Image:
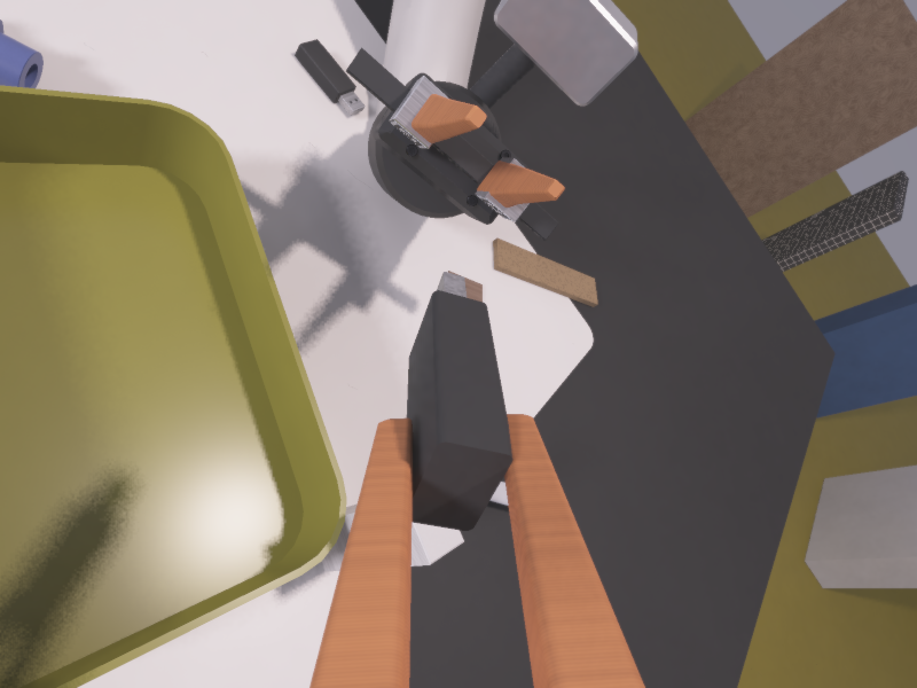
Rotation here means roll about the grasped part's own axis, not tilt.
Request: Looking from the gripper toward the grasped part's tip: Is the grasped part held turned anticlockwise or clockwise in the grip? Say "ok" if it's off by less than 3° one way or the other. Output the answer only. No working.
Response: clockwise
